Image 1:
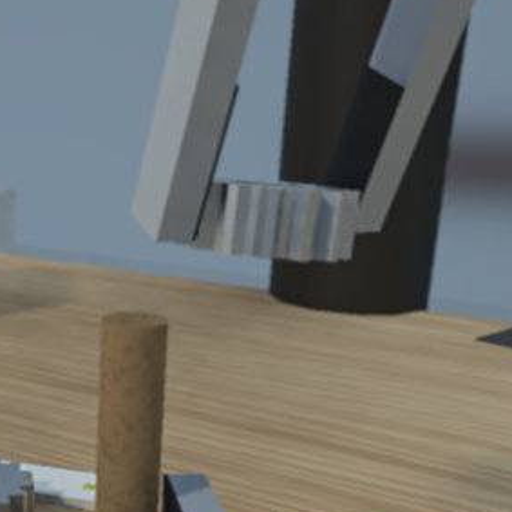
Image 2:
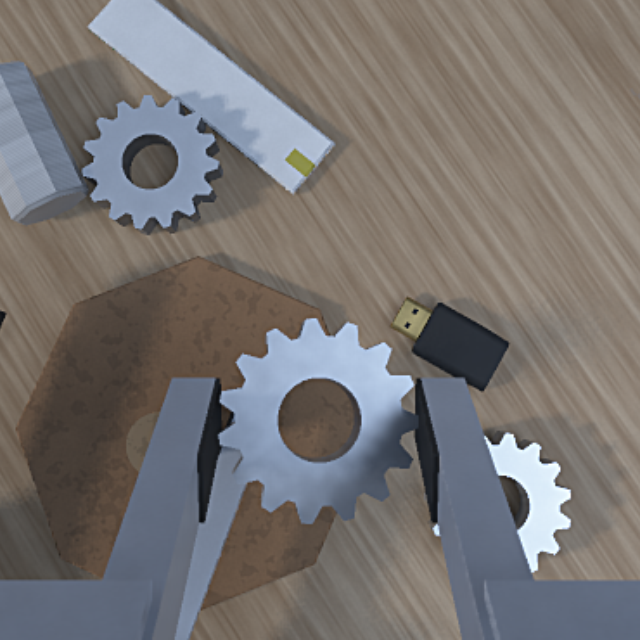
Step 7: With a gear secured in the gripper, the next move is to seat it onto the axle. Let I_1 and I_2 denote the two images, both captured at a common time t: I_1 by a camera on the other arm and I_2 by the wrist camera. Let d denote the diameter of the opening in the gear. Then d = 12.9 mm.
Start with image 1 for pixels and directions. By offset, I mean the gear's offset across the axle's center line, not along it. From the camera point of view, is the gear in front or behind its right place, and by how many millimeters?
Behind, 18 mm
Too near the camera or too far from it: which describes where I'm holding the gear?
Too far from it.
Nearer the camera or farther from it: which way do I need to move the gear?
Nearer the camera.
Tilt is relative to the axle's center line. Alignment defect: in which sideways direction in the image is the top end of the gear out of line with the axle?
Right
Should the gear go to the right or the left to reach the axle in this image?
The left
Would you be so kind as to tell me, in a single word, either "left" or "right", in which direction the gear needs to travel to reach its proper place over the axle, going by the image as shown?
left
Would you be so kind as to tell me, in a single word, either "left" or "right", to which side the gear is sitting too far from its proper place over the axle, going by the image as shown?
right
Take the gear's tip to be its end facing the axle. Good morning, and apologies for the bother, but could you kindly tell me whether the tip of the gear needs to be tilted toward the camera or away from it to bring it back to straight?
Away
